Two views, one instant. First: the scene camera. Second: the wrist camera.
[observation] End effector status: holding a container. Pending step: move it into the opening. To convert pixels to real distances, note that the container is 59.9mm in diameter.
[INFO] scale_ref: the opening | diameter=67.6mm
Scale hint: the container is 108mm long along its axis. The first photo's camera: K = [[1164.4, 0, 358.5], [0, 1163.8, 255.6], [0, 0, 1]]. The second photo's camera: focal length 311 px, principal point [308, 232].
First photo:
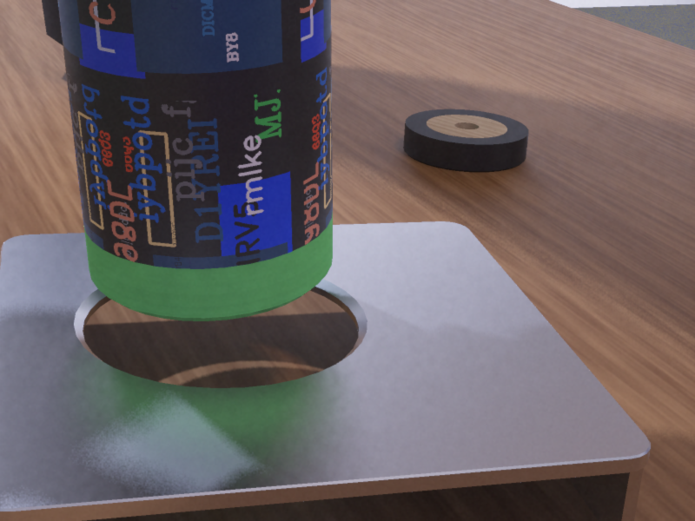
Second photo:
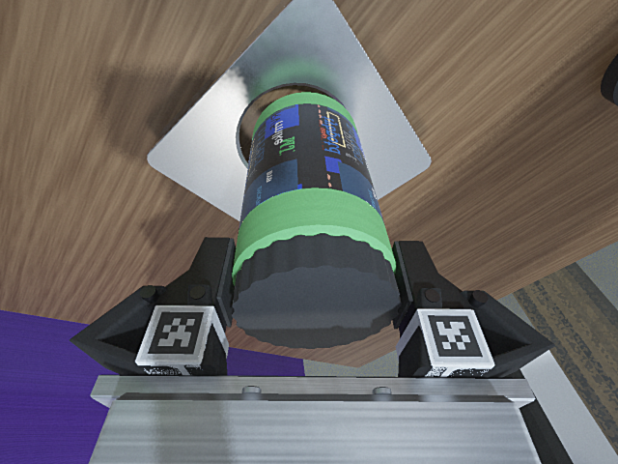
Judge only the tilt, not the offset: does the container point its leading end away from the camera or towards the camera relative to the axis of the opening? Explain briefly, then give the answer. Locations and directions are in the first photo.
If it were straight, the container would be seen about 67° from end-on
It's seen about 63° from end-on
Its back end leans 67 - 63 = 4° towards the camera, so its leading end points away from the camera
Final answer: Away
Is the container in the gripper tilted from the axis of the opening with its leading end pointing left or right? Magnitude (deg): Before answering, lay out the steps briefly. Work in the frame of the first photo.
Leading end at [212, 265]
50 mm back along its center line: [200, 71]
If it were straight, that would be at [214, 67]
The difference has a component of 13.4 px left
At about 4.37 px/mm, that's 13.4 / 4.37 = 3.1 mm
Its back end leans asin(3.1 / 50) = 4° that way, so its leading end points right
Final answer: Right, 4°
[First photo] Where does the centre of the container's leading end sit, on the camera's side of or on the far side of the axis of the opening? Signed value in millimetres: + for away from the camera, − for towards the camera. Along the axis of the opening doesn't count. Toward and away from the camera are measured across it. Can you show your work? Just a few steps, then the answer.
The first photo: leading end at [212, 265], opening at [222, 317]
The second photo: leading end at [305, 143], opening at [295, 142]
Let g be the gap along the axis, d the offset away from the first photo's camera, and s the offset to the right in the first photo
s ≈ -2.7 mm
In the first photo it looks 12.9 mm out along the axis: 0.9 g + 0.44 d = 12.9
In the second photo it looks 5.6 mm across the axis (right is positive): 0.91 d + 0.41 s = 5.6
Solving: g = 10.7 mm, d = 7.4 mm
Final answer: 7.4
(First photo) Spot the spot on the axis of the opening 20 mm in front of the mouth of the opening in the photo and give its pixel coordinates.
[223, 242]
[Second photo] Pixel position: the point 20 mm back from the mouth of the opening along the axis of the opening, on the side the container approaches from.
[298, 161]
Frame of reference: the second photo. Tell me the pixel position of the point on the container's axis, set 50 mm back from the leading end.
[309, 200]
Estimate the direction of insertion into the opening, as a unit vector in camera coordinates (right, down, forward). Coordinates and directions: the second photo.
[-0.13, -0.74, 0.66]
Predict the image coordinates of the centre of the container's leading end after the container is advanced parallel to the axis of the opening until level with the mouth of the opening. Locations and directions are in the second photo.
[302, 133]
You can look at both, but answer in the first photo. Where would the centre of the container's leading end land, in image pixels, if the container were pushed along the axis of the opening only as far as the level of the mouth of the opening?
[212, 304]
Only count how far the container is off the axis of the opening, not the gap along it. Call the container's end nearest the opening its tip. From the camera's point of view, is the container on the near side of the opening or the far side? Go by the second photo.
The near side.
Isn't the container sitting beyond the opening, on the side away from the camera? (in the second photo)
No
